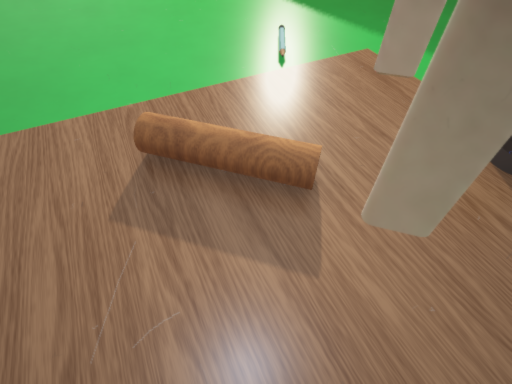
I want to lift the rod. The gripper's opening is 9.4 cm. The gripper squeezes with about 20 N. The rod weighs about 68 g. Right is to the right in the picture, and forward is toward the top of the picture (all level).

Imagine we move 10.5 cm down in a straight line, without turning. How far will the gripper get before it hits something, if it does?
About 8.8 cm
